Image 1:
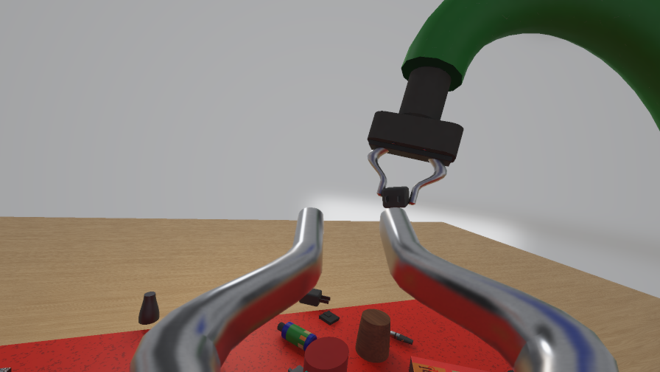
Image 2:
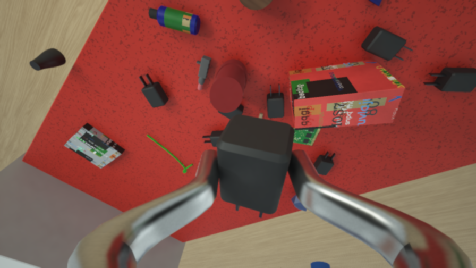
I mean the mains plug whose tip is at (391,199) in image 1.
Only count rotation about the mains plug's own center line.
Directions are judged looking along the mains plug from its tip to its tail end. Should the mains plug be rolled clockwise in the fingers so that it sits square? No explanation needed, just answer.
Yes

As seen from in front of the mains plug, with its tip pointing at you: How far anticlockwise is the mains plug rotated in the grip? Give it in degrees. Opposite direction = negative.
17
